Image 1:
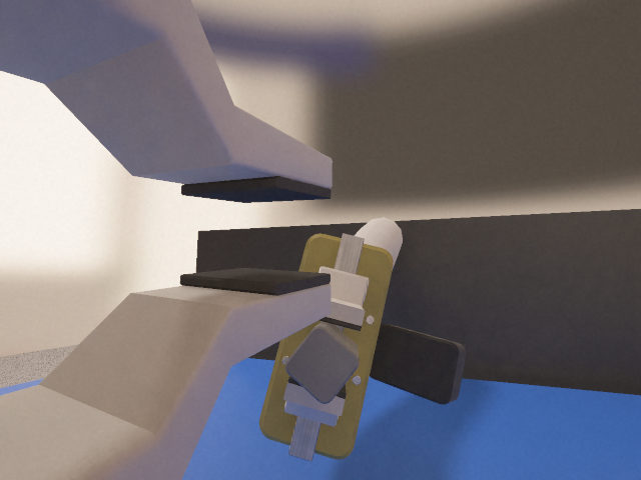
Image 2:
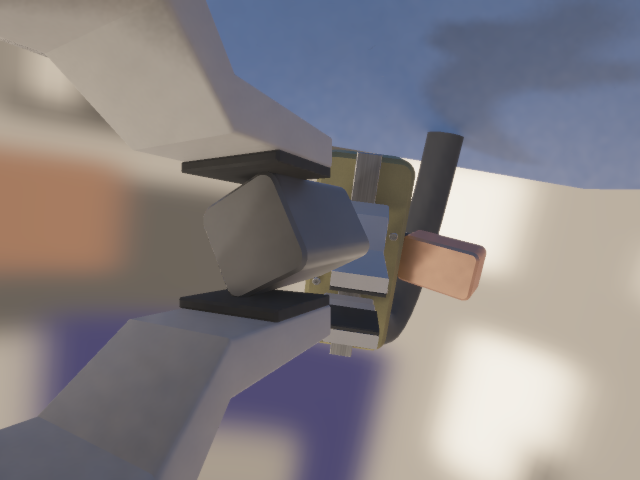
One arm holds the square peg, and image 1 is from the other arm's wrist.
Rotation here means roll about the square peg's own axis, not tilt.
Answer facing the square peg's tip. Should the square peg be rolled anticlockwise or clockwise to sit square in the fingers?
Anticlockwise
